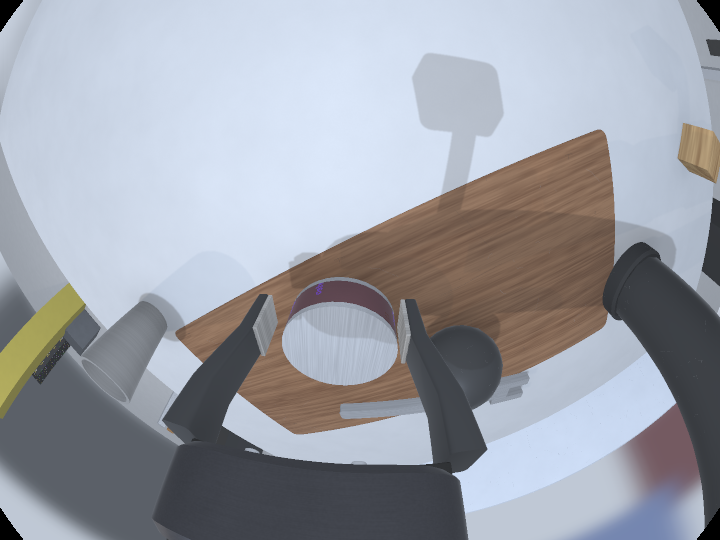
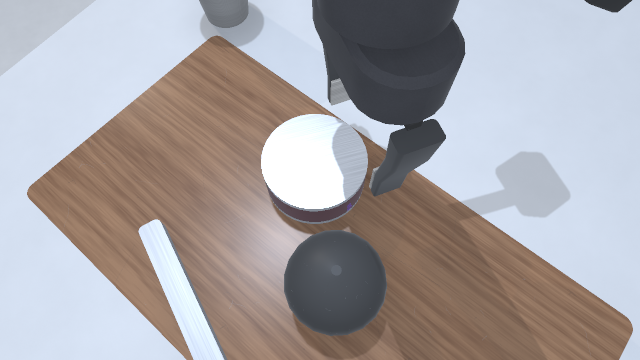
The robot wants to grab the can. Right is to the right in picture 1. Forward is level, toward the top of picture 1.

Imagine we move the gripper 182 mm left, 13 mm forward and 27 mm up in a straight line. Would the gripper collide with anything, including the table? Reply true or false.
false
